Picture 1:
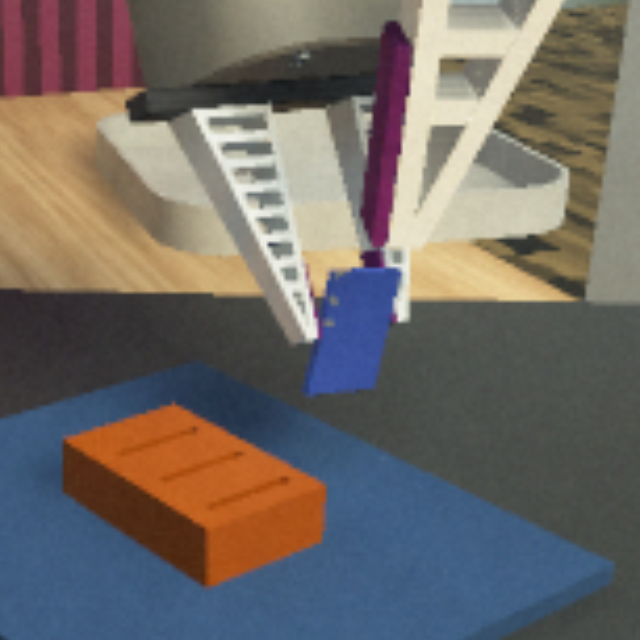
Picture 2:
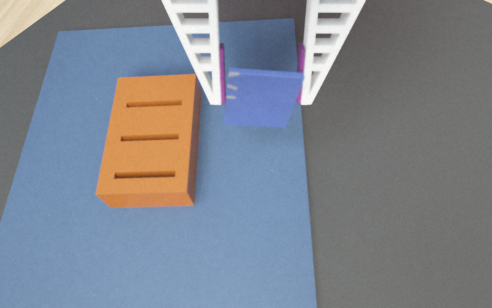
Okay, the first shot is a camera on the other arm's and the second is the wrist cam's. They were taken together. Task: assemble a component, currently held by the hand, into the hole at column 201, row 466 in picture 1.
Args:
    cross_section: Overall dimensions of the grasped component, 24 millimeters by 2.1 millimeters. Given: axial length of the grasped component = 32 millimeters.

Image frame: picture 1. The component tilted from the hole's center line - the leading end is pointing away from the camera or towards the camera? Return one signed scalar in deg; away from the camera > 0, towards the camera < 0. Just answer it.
-6
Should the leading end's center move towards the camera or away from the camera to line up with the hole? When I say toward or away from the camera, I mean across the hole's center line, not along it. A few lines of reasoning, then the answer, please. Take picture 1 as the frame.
Picture 1: leading end at (338, 390), hole at (201, 466)
Picture 2: leading end at (254, 124), hole at (149, 137)
Let g be the gap along the axis, d the offset away from picture 1's camera, and s the offset to the right in picture 1
s ≈ 32.5 mm
In picture 1 it looks 20.3 mm out along the axis: 0.89 g + 0.45 d - 0.02 s = 20.3
In picture 2 it looks 36.8 mm across the axis (right is positive): 0.97 d + 0.25 s = 36.8
Solving: g = 8.6 mm, d = 29.6 mm
=> Towards
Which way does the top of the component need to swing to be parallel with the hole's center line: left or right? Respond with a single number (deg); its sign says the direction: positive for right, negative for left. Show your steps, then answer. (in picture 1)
Leading end at (338, 390)
30 mm back along its center line: (365, 277)
If it were straight, that would be at (346, 278)
The difference has a component of 18.8 px right
At about 4.14 px/mm, that's 18.8 / 4.14 = 4.5 mm
Its top leans asin(4.5 / 30) = 9° that way, so its leading end points left
=> -9
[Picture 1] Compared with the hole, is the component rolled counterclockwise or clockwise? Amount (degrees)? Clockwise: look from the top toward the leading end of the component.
0 degrees
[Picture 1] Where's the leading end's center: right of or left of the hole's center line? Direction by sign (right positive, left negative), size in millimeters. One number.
32.5
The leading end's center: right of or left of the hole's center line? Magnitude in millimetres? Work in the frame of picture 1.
Right, 32.5 mm
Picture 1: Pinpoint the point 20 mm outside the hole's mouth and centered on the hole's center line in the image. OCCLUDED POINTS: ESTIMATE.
(203, 390)
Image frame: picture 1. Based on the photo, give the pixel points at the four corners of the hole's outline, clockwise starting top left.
(157, 478), (236, 450), (244, 454), (164, 482)
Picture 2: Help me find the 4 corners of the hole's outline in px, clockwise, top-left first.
(121, 135), (179, 133), (178, 139), (120, 141)
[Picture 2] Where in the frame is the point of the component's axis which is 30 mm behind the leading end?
(266, 76)
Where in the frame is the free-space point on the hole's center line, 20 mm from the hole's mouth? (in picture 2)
(133, 110)
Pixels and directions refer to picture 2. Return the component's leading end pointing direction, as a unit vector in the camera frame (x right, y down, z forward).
[-0.11, 0.43, 0.90]
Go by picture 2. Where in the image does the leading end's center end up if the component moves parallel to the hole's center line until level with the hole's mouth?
(255, 135)
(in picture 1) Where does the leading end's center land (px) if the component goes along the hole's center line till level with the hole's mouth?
(336, 421)
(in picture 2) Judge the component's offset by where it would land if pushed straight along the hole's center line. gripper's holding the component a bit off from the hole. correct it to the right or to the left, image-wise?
to the left
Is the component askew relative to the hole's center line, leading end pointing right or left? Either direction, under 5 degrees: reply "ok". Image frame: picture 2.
Left
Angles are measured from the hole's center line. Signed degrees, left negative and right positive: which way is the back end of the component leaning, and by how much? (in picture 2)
+9°
